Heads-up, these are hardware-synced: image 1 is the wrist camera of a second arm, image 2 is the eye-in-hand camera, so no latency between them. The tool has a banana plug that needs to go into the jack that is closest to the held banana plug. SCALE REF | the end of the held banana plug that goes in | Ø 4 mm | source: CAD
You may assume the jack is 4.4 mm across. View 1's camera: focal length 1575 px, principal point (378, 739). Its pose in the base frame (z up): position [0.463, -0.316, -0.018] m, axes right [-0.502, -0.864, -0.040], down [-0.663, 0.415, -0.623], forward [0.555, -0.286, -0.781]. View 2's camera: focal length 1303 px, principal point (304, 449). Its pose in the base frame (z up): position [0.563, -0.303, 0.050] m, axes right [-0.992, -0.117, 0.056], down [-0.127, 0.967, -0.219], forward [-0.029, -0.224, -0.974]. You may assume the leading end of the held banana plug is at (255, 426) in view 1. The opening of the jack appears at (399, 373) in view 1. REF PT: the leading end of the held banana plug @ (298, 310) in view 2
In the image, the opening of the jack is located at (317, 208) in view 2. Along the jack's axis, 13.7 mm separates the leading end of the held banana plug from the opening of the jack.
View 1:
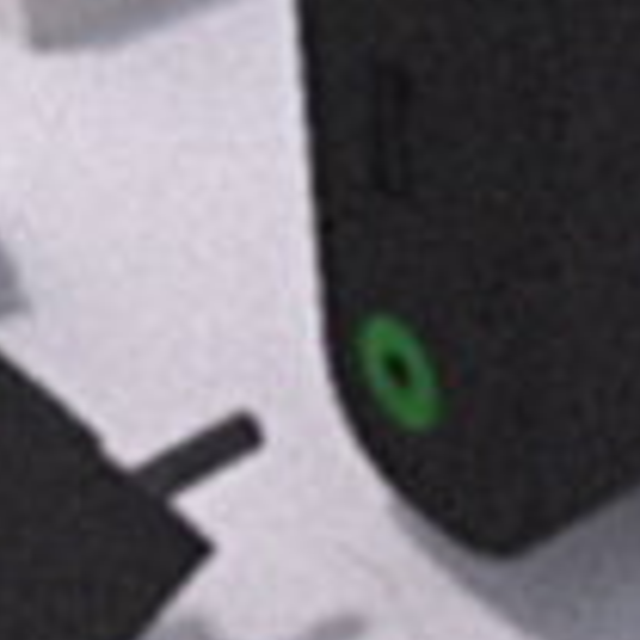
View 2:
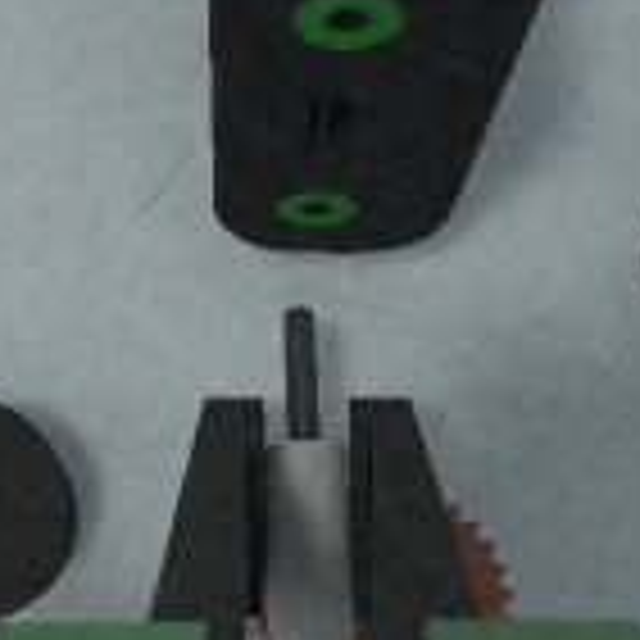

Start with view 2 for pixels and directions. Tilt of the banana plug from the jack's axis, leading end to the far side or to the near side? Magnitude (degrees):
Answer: 0°
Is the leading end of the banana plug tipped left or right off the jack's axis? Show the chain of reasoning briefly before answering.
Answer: Leading end at (298, 310)
30 mm back along its center line: (308, 545)
If it were straight, that would be at (300, 545)
The difference has a component of 8.3 px right
At about 8.24 px/mm, that's 8.3 / 8.24 = 1.0 mm
Its tail end leans asin(1.0 / 30) = 2° that way, so its leading end points left
Final answer: left
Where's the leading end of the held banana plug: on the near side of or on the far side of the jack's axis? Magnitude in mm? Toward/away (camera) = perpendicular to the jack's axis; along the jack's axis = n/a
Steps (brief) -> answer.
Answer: View 2: leading end at (298, 310), jack at (317, 208)
View 1: leading end at (255, 426), jack at (399, 373)
Let g be the gap along the axis, d the offset away from view 2's camera, and s the offset to the right in view 2
s ≈ -2.6 mm
In view 2 it looks 12.6 mm out along the axis: 0.92 g + 0.39 d = 12.6
In view 1 it looks -1.6 mm across the axis (down is positive): 0.76 d + 0.66 s = -1.6
Solving: g = 13.6 mm, d = 0.2 mm
Final answer: 0.2 mm to the far side
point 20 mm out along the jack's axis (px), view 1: (210, 472)
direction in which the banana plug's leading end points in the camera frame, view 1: [0.77, -0.51, 0.37]
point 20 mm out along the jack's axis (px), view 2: (319, 358)
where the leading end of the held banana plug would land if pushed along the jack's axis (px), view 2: (297, 209)
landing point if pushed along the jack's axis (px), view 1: (381, 361)
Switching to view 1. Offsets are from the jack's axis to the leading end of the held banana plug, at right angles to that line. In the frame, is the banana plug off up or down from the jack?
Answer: up
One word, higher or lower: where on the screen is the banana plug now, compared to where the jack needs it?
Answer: higher
